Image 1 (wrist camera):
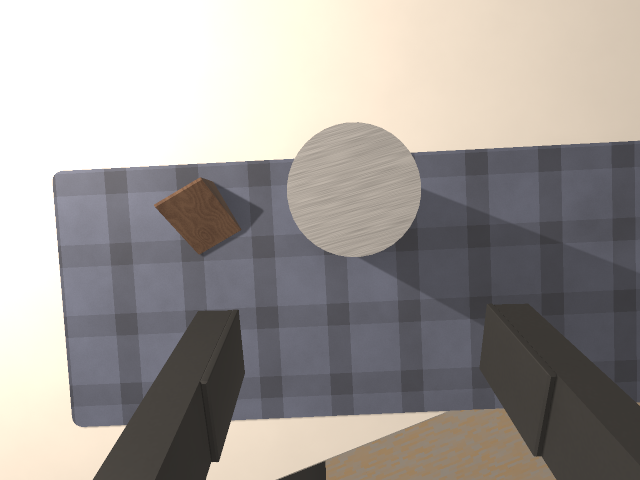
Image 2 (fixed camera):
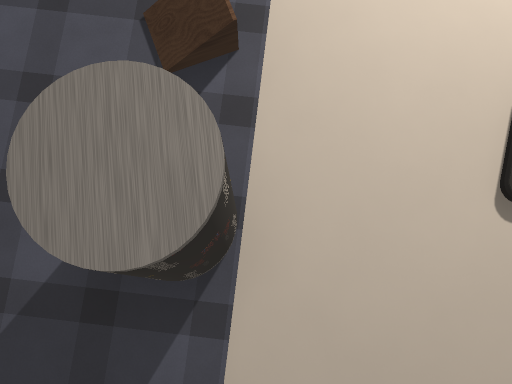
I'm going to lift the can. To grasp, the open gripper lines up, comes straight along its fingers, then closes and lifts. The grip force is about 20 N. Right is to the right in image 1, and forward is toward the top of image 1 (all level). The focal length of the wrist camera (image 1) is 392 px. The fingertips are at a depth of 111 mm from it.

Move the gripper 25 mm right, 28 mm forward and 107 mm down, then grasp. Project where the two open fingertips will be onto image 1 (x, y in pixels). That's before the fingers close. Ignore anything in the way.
(326, 231) and (450, 228)

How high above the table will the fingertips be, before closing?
99 mm

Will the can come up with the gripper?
No

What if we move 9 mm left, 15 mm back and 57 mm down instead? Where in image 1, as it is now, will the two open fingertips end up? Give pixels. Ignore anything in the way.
(249, 335) and (407, 331)

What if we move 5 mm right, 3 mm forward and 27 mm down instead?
(273, 310) and (466, 306)

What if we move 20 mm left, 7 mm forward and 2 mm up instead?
(167, 318) and (412, 313)

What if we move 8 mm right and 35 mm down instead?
(283, 312) and (466, 308)

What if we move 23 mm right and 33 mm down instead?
(324, 314) and (510, 310)
